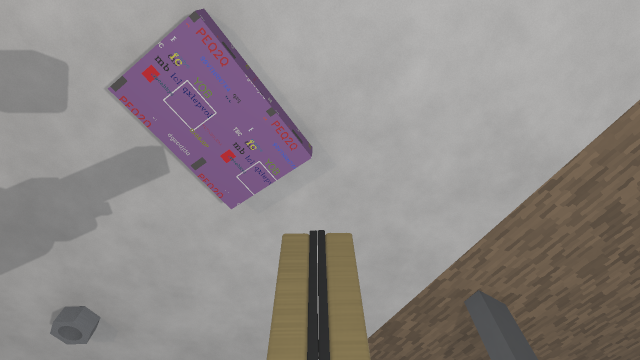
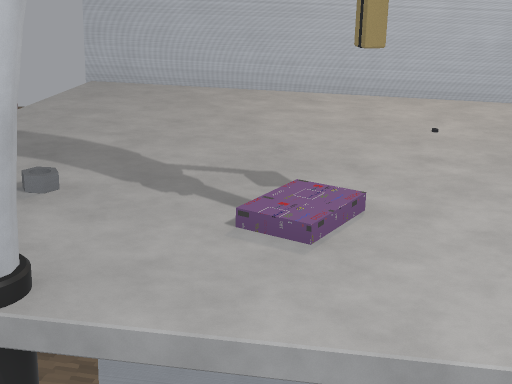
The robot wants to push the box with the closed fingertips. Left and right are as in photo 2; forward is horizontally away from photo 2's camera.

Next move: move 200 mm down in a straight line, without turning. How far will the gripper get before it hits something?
About 187 mm
